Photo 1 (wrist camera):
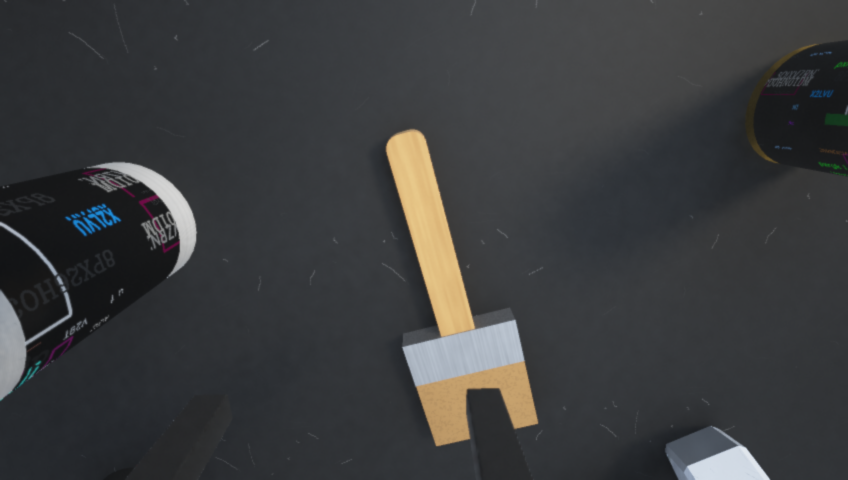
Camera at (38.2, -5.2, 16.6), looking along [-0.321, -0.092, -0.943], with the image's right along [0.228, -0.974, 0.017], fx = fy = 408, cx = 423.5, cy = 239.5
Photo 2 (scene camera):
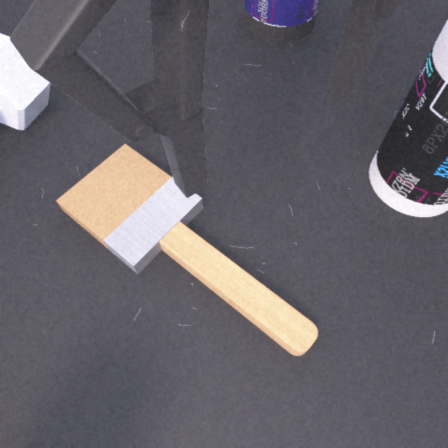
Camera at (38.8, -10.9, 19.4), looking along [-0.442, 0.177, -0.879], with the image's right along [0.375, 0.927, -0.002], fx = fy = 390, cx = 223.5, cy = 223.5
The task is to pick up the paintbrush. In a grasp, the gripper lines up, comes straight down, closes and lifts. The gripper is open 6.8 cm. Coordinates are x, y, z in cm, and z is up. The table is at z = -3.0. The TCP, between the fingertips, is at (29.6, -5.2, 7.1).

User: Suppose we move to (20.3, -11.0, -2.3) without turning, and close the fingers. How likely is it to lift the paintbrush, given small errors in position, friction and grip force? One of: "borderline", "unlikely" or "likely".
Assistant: unlikely
